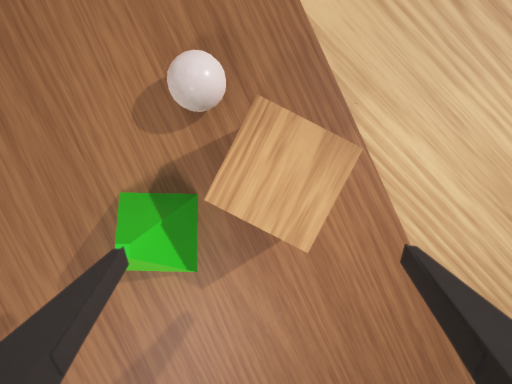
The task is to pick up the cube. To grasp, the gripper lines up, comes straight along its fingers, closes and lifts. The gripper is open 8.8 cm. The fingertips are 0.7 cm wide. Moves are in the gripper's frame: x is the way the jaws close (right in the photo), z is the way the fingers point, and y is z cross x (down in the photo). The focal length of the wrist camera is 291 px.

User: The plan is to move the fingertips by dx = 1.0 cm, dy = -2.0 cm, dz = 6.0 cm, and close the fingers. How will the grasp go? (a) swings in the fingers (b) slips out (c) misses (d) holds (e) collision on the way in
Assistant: d
